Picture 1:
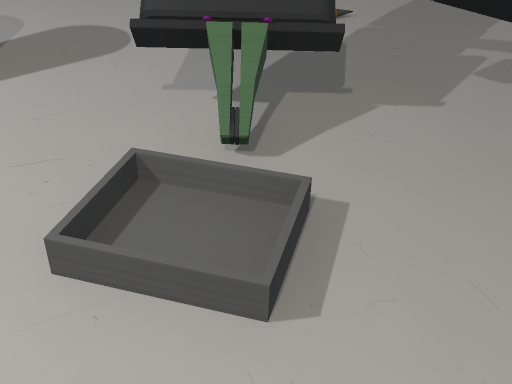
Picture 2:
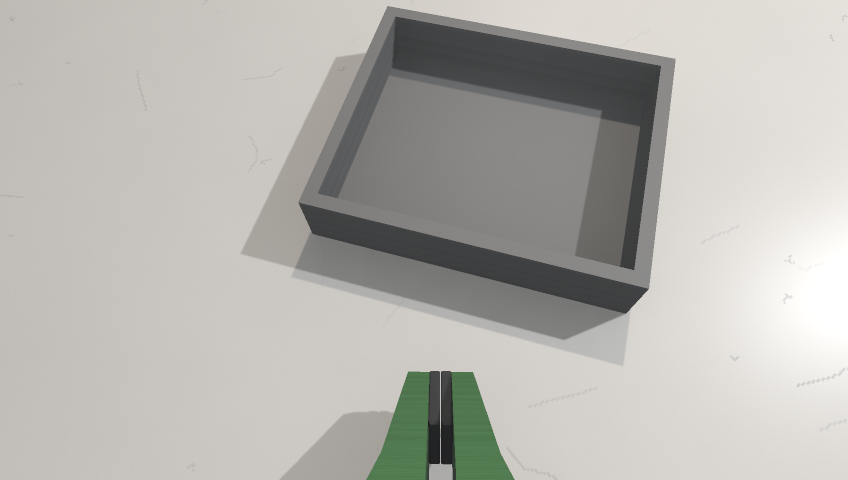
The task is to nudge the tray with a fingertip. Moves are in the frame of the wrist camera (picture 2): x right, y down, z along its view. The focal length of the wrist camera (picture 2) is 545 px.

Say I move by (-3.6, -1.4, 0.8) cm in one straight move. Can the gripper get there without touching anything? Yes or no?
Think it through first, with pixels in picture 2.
Path of the gripper's tip: (440, 390) to (297, 324)
Height above the table: 1.1 cm to 1.1 cm
Nothing is in the way.
Answer: Yes
